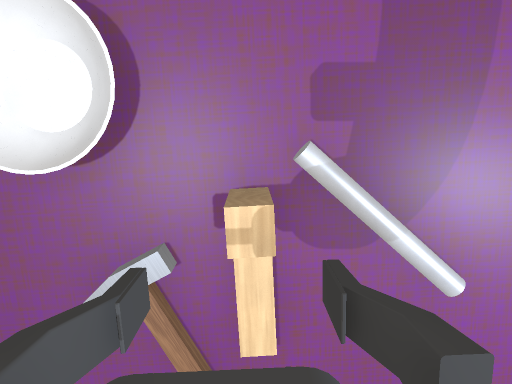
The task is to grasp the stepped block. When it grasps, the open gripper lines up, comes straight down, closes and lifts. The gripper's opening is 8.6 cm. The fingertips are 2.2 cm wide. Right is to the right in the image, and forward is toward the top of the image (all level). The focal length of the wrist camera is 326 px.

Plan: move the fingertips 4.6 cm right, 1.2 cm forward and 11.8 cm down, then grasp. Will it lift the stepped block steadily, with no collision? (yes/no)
no

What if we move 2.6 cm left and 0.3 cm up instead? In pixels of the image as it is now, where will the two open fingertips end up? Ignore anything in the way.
[92, 291] and [270, 284]

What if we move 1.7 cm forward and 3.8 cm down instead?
[166, 231] and [309, 225]

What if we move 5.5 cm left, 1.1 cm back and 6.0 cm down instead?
[94, 261] and [221, 256]

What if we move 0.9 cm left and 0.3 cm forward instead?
[130, 282] and [304, 275]
